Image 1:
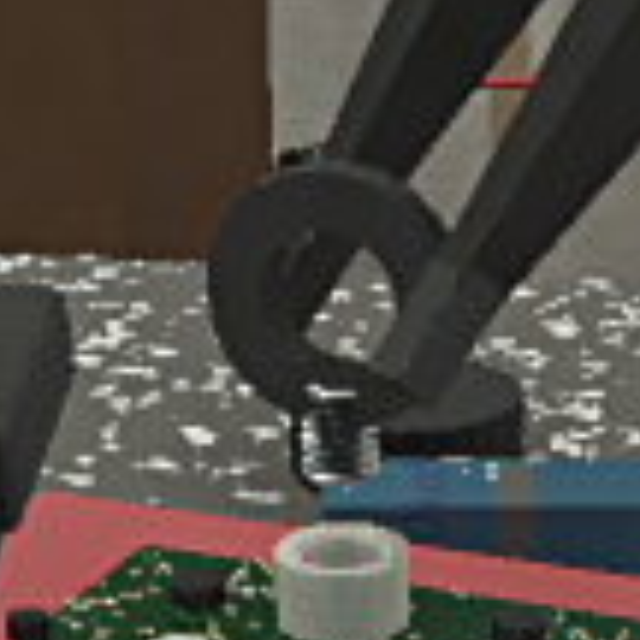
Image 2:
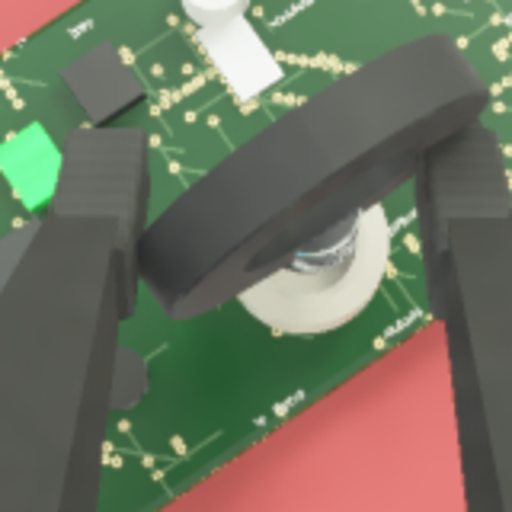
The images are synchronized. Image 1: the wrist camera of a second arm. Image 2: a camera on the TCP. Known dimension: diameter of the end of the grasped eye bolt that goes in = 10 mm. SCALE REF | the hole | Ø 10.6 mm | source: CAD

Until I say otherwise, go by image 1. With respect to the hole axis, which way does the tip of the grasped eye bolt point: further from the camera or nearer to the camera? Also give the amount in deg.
0.0°
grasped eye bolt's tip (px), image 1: (340, 471)
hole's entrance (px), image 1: (342, 549)
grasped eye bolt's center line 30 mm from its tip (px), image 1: (336, 242)
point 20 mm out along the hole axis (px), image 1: (339, 402)
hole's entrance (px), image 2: (306, 241)
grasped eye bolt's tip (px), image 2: (307, 225)
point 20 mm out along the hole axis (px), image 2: (309, 209)
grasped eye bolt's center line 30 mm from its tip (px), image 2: (313, 165)
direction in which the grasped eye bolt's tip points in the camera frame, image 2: [0.00, 0.13, 0.99]
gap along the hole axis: 11 mm
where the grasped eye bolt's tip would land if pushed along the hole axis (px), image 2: (306, 241)
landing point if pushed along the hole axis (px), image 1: (342, 549)
